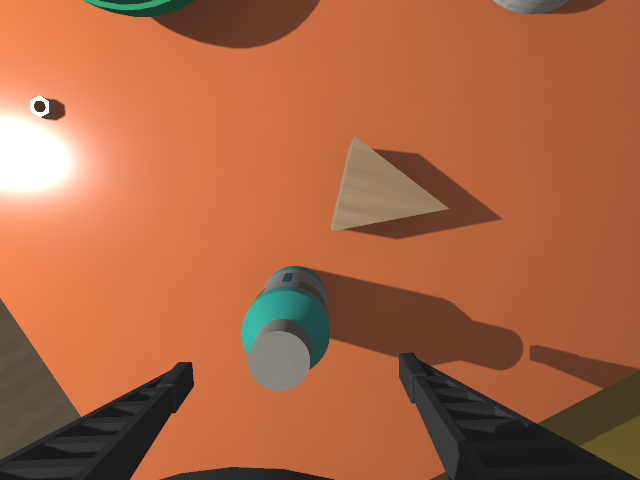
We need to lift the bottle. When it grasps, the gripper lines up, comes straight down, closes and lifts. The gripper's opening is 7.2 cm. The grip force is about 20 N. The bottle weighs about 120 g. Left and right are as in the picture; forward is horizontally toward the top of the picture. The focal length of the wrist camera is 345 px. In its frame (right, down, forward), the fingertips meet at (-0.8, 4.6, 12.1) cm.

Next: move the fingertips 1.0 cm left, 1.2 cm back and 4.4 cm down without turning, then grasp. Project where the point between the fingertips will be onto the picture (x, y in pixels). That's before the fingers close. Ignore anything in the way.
(281, 349)

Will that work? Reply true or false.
true
